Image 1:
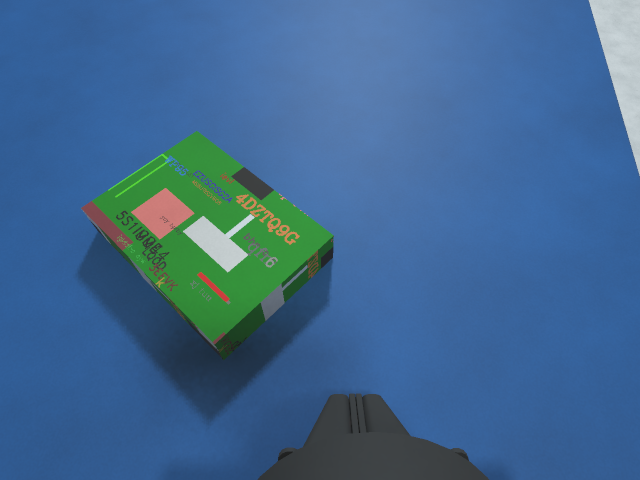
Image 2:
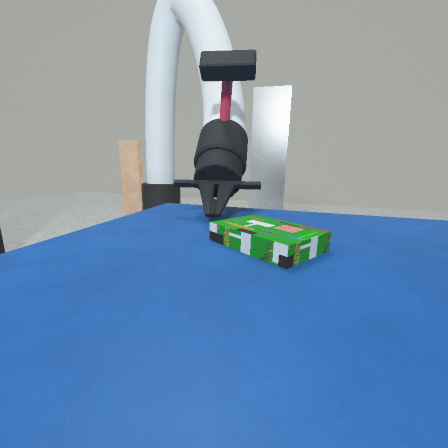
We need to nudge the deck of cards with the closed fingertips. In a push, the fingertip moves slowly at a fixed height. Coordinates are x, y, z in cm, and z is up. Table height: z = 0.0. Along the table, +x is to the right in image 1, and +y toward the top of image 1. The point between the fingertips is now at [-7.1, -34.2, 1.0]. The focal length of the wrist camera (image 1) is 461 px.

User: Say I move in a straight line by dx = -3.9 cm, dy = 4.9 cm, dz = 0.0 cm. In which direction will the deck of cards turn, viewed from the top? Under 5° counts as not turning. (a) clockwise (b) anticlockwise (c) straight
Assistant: c

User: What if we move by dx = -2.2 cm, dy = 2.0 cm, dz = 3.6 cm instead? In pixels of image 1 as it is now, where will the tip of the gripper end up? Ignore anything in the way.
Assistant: [281, 299]
